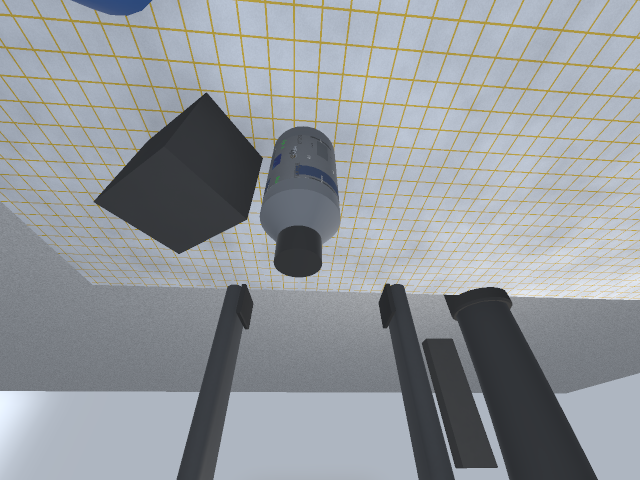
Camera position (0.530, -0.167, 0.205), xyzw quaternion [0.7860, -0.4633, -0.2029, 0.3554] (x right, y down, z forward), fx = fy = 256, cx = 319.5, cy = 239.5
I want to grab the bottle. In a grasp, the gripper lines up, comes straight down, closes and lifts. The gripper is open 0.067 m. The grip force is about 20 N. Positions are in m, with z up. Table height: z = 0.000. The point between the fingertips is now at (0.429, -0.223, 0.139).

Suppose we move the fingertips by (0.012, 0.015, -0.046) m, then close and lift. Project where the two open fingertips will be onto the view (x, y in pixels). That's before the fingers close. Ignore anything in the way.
(244, 207) and (360, 207)

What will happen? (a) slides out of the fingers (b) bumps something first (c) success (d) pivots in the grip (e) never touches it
a

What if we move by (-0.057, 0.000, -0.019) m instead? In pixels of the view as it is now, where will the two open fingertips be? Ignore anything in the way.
(229, 305) and (325, 304)

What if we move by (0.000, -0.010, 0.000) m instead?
(269, 298) and (396, 297)

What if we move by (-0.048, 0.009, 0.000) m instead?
(212, 324) and (321, 324)

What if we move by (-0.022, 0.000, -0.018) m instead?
(244, 283) and (353, 283)
